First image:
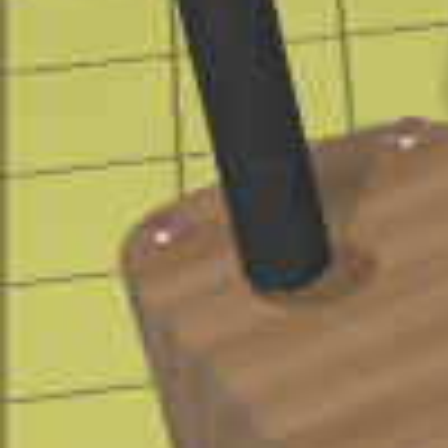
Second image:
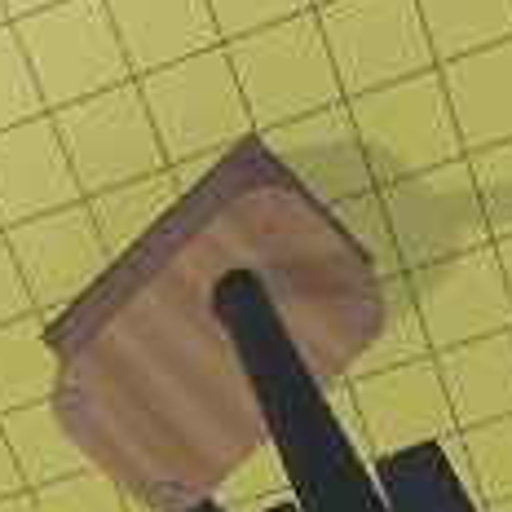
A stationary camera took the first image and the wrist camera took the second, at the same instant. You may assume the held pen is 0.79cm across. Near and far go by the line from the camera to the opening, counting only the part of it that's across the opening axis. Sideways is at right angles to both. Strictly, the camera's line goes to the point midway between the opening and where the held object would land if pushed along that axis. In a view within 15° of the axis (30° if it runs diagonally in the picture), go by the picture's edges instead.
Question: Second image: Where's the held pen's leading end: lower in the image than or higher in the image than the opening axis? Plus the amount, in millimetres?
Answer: Higher, 1.9 mm
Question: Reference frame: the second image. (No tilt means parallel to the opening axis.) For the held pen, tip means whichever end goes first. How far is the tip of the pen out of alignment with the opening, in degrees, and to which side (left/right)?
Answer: 2.1 degrees, left
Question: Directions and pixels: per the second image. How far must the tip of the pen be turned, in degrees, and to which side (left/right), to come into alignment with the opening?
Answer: 2.1 degrees, right
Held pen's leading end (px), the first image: (290, 274)
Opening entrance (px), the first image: (314, 271)
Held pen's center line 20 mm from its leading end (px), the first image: (243, 78)
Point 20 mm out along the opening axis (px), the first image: (266, 79)
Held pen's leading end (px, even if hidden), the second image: (236, 289)
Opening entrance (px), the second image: (242, 300)
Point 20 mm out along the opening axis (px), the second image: (250, 325)
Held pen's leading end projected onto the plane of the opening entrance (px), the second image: (236, 289)
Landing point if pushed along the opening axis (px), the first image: (290, 276)
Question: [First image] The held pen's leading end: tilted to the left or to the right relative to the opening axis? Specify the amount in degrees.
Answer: Left, 0.9°
